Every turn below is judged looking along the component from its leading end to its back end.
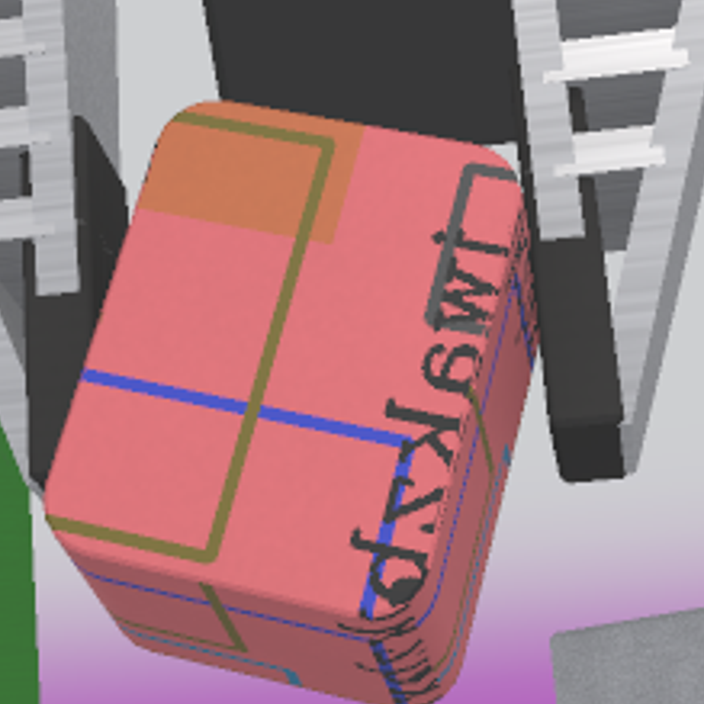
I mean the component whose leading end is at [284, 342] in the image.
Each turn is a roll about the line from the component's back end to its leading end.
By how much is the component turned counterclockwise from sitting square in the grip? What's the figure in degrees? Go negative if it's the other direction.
-18

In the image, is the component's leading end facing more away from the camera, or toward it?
toward

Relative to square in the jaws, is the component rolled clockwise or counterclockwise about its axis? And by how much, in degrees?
clockwise, 18°
